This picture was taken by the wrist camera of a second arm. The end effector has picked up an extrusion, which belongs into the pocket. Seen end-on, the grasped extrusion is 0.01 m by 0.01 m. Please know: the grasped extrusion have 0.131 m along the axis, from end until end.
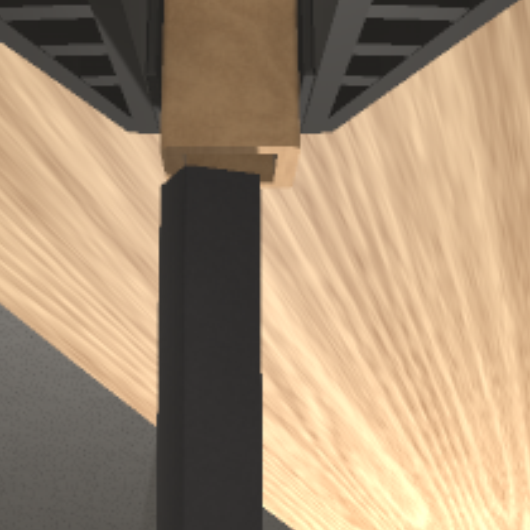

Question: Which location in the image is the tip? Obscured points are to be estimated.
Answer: [209, 180]
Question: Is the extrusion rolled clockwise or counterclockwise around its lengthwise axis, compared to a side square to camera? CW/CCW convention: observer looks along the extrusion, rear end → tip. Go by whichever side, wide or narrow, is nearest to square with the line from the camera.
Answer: Clockwise
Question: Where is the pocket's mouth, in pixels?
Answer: [230, 168]
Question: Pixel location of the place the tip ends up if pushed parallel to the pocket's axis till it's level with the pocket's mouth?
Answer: [209, 170]
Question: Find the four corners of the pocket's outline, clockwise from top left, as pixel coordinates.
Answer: [182, 154], [277, 154], [273, 182], [186, 182]
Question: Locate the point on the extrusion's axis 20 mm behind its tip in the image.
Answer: [208, 339]
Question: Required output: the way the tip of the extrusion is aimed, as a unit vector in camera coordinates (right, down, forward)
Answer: [0.00, -0.98, 0.20]
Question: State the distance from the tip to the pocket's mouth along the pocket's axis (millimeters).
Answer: 1
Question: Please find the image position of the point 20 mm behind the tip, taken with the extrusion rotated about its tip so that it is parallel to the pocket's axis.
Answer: [208, 339]
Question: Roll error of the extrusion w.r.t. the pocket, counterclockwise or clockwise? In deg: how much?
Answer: 23° clockwise
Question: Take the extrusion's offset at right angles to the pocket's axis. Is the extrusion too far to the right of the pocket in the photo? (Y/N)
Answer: N
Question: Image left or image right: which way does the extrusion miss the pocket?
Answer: Image left
